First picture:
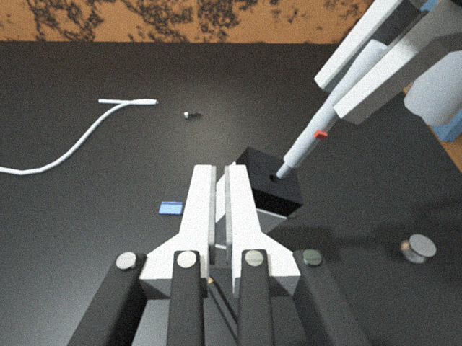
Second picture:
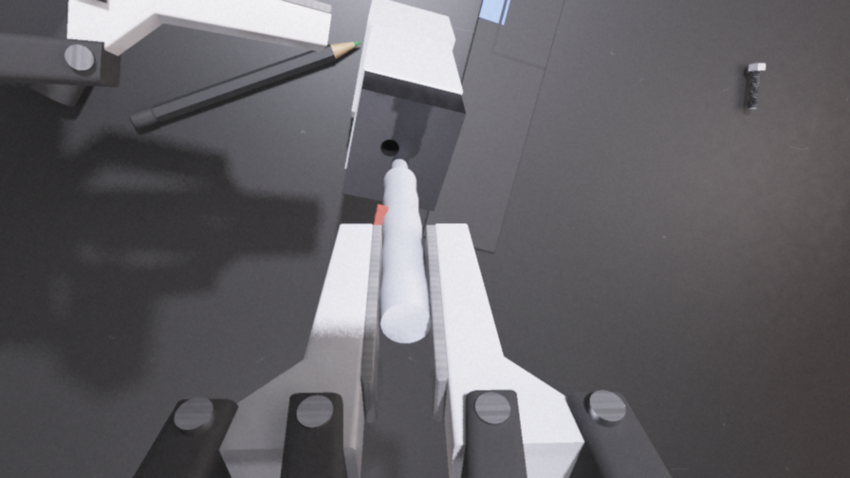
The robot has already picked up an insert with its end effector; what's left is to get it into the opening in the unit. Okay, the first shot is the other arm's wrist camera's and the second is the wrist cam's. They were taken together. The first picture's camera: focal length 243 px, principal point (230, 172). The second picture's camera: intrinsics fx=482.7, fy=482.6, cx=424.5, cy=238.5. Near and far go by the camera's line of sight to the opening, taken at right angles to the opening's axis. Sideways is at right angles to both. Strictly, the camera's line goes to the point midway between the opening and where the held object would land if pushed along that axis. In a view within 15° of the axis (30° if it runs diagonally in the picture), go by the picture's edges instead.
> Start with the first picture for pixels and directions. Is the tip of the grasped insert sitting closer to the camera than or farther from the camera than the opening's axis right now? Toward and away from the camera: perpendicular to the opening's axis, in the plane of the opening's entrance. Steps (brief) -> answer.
The first picture: tip at (280, 175), opening at (273, 178)
The second picture: tip at (399, 166), opening at (389, 148)
Let g be the gap along the axis, d the offset away from the first picture's camera, and s the offset downward in the first picture
s ≈ 1.5 mm
In the first picture it looks 4.3 mm out along the axis: 0.8 g + 0.59 d = 4.3
In the second picture it looks 3.1 mm across the axis (right is positive): 0.65 d - 0.76 s = 3.1
Solving: g = 0.6 mm, d = 6.5 mm
Final answer: farther
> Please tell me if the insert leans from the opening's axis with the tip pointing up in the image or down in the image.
down
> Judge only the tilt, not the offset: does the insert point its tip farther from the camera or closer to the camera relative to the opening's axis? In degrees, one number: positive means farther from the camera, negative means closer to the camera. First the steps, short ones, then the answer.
If it were straight, the insert would be seen about 55° from end-on
It's seen about 49° from end-on
Its back end leans 55 - 49 = 6° closer to the camera, so its tip points farther from the camera
Final answer: 6
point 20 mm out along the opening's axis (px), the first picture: (296, 157)
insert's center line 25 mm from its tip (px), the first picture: (303, 146)
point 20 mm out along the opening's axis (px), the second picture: (388, 182)
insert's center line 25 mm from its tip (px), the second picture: (400, 199)
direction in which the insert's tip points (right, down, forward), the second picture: [-0.06, -0.48, 0.88]
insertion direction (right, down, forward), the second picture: [-0.04, -0.61, 0.79]
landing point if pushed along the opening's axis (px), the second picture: (399, 165)
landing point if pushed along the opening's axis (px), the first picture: (280, 176)
